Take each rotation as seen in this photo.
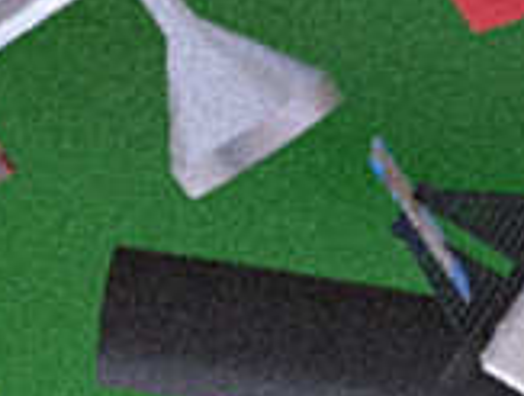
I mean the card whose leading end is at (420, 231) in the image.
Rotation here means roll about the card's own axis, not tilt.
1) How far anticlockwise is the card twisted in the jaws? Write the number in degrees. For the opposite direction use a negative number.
-24
